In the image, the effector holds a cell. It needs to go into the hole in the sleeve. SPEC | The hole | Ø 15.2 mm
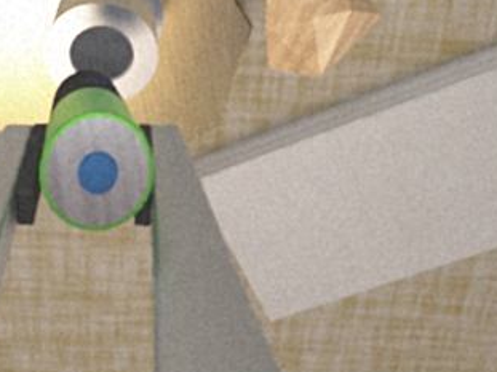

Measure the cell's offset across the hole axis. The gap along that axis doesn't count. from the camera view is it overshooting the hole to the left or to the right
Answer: to the left

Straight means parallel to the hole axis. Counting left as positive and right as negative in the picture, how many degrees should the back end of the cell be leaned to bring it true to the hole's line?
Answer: 3.4°

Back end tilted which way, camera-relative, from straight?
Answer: Toward the camera.

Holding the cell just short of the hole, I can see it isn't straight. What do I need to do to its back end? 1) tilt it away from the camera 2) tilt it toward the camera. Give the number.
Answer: 1
